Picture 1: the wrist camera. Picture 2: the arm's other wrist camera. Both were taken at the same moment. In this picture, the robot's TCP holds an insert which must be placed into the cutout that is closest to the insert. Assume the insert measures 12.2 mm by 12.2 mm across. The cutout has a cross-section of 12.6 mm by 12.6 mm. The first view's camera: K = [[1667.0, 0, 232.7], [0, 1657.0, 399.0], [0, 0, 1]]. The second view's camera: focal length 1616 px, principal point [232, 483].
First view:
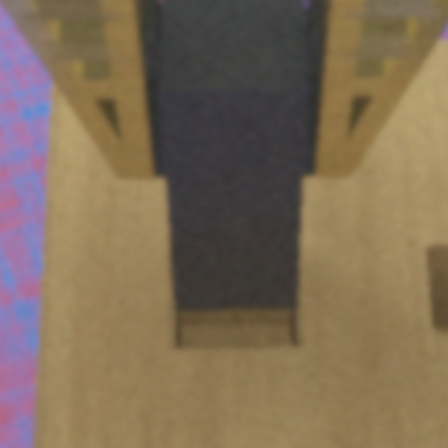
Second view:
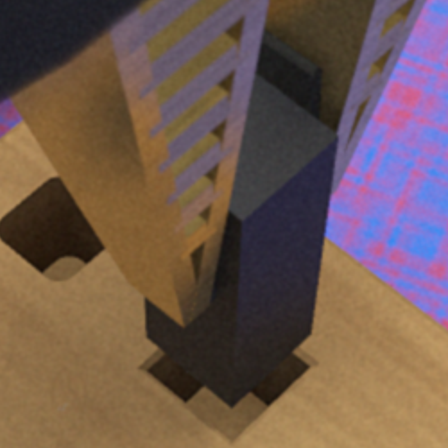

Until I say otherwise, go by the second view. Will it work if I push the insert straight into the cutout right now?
Yes. It's lined up and straight, so slide it straight in.
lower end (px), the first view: [235, 259]
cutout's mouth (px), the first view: [235, 291]
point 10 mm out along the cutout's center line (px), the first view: [234, 235]
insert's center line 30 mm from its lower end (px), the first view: [233, 59]
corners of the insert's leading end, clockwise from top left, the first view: [175, 211], [294, 210], [297, 309], [174, 310]
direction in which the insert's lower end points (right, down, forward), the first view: [0.01, 0.50, 0.87]
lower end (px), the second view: [228, 335]
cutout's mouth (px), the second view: [228, 365]
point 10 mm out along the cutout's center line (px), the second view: [231, 317]
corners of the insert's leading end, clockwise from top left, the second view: [145, 337], [226, 265], [311, 334], [231, 408]
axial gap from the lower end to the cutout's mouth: 6.1 mm
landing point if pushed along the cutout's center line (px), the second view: [227, 365]
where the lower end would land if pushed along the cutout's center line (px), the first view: [235, 293]
